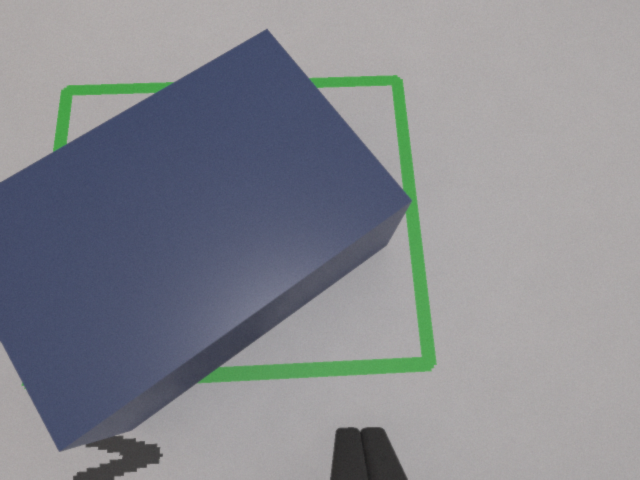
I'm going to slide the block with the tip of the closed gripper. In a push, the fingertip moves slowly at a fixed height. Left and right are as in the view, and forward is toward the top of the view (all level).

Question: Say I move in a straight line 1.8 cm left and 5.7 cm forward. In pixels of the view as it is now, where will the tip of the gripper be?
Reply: (287, 214)

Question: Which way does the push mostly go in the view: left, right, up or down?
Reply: up

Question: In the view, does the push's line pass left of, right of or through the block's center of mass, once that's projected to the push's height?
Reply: Right of it

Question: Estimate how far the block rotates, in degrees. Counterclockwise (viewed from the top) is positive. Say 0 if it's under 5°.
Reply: 28
